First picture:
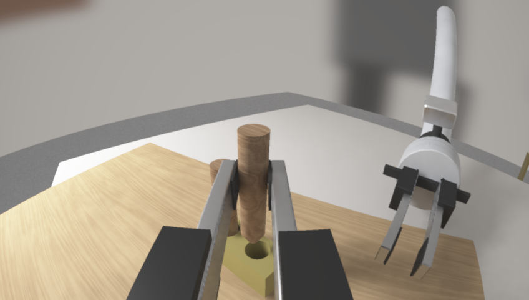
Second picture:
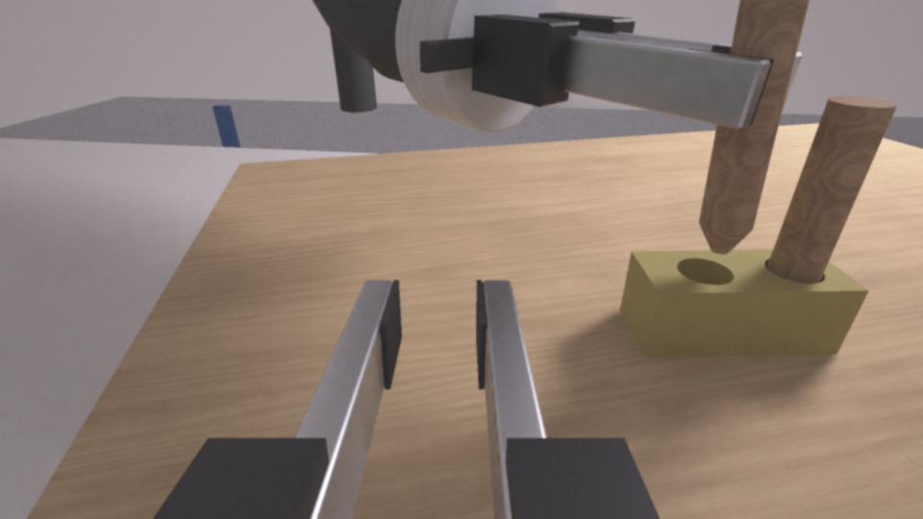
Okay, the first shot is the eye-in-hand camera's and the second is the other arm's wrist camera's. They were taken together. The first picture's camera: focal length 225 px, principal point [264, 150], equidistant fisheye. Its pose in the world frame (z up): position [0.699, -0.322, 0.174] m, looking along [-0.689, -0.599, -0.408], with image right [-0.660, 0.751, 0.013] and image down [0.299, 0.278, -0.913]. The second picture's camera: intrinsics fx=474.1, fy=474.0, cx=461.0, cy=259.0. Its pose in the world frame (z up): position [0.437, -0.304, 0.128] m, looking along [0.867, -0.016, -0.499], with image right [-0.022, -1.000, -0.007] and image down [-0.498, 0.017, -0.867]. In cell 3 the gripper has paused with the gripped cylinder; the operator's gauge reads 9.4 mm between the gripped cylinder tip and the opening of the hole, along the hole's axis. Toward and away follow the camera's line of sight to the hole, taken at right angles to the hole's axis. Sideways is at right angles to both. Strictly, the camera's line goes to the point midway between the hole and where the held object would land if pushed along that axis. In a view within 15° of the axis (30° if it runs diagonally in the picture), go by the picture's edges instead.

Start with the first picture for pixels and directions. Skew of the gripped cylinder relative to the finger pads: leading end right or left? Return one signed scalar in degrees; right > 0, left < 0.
-2

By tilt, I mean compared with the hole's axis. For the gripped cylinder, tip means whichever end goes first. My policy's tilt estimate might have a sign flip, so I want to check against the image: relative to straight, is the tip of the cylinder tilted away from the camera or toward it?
The tip is tilted away from the camera.

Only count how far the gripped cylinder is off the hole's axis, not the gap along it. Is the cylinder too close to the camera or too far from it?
Too far

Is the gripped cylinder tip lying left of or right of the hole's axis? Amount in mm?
Left, 3.5 mm

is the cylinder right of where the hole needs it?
no

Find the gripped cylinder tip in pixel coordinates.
[252, 240]

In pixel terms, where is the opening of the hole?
[257, 249]

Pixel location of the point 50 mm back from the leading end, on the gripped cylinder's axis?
[253, 194]

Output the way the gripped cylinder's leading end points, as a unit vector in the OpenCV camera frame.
[-0.03, 0.89, 0.46]

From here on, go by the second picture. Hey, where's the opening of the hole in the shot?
[704, 271]

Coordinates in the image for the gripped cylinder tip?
[719, 250]

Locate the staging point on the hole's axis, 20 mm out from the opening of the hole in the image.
[717, 228]

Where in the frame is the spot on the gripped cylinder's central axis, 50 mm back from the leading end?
[746, 128]

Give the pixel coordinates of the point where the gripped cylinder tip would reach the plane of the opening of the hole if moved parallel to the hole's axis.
[713, 269]

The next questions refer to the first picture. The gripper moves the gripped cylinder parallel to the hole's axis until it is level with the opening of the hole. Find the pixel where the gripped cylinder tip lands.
[253, 247]

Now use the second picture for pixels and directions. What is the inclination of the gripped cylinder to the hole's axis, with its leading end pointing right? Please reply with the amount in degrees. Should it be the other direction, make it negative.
4

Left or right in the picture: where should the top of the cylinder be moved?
Right
